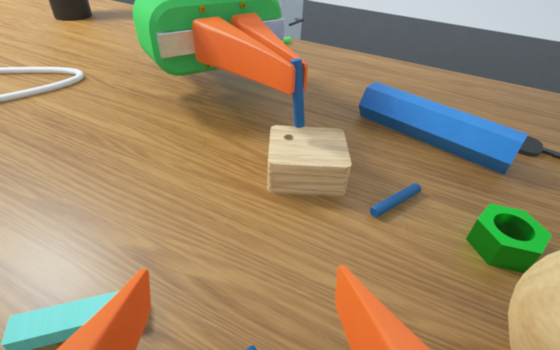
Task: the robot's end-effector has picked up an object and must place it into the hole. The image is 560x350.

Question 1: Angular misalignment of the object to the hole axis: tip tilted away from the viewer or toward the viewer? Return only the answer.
Toward
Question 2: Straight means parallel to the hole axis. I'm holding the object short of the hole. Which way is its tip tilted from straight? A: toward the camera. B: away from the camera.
A
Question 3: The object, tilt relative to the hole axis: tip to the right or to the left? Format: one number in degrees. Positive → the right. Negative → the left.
8
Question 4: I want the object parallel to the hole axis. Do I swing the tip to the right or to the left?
Left
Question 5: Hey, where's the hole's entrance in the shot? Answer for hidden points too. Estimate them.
x=288, y=137
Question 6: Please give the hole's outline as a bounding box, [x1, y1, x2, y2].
[283, 134, 294, 140]
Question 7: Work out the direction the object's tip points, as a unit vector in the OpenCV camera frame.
[0.08, 0.86, 0.50]
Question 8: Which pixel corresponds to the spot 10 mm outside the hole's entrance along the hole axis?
x=289, y=124
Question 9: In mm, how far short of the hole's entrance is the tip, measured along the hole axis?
9.5 mm
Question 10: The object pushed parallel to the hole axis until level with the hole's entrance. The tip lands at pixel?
x=298, y=138
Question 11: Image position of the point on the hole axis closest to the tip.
x=289, y=125
